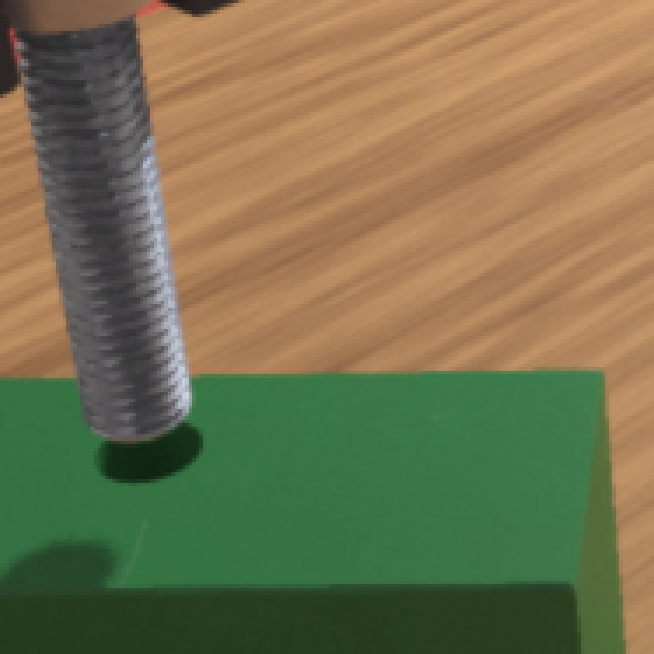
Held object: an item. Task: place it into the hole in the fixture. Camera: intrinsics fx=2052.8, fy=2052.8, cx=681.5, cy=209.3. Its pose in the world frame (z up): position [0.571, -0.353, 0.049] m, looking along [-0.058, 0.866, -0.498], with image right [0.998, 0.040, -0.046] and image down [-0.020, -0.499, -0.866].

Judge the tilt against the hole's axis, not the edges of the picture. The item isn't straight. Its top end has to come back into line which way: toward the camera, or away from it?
away
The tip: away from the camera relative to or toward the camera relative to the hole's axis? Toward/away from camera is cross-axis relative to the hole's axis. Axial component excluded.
toward
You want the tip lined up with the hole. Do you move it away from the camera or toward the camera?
away
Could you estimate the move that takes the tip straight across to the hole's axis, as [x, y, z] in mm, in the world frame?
[-2.0, 5.3, 0.0]
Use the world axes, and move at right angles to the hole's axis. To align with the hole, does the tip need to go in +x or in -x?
-x
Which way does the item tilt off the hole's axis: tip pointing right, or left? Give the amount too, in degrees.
left, 2 degrees
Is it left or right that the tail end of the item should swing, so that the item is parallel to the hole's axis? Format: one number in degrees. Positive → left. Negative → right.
2
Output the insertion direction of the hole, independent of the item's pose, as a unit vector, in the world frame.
[0.00, 0.00, -1.00]
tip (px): (138, 410)
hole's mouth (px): (149, 450)
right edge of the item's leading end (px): (190, 399)
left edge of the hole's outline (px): (94, 463)
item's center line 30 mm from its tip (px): (81, 60)
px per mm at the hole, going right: 13.2
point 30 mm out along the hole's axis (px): (75, 110)
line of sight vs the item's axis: 51 degrees
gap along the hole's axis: 8 mm
